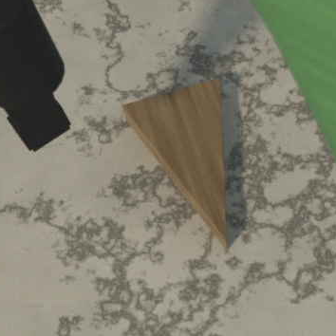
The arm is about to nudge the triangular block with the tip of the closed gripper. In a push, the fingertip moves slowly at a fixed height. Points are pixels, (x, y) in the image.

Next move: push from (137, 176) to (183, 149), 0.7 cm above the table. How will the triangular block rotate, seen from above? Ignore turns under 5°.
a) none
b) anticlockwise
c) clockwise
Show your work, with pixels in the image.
In the image, it goes mostly right.
The center of mass is at (189, 144).
The push's line passes through the center of mass.
Pushing right, through the center of mass, slides it with almost no turn.
Answer: a
